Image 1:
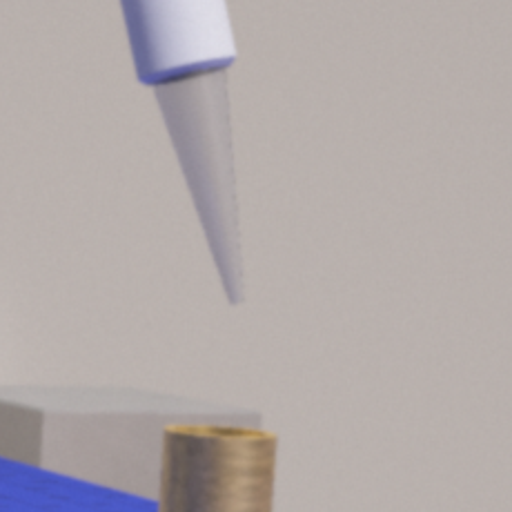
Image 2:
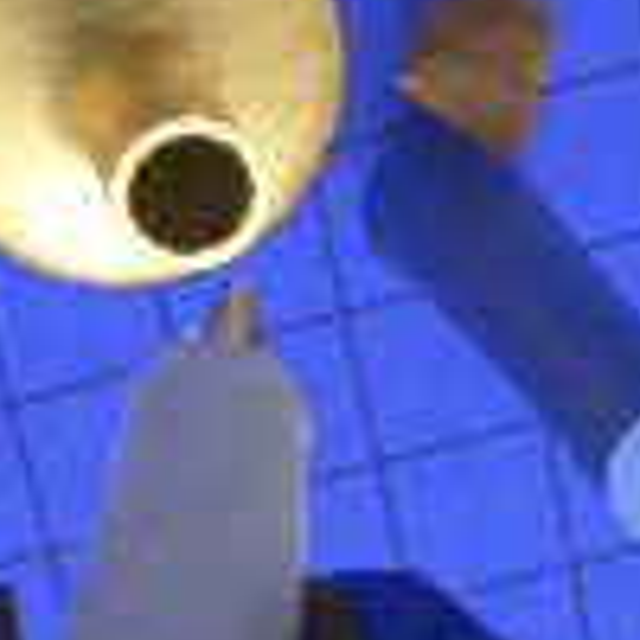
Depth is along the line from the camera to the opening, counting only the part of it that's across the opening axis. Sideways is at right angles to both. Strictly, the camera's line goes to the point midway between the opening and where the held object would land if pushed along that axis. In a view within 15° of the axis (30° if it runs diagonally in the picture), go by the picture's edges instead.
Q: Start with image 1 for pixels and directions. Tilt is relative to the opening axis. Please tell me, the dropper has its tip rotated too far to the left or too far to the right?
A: Too far to the right.
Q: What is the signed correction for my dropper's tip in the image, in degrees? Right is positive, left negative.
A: -16°
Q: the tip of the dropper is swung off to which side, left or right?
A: right
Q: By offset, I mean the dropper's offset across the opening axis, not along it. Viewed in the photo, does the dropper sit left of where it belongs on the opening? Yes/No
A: No
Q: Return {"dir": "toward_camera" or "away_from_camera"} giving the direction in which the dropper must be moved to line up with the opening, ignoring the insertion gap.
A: {"dir": "away_from_camera"}
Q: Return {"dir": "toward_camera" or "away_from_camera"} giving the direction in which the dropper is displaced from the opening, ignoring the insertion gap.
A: {"dir": "toward_camera"}
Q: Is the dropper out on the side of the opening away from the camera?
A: No
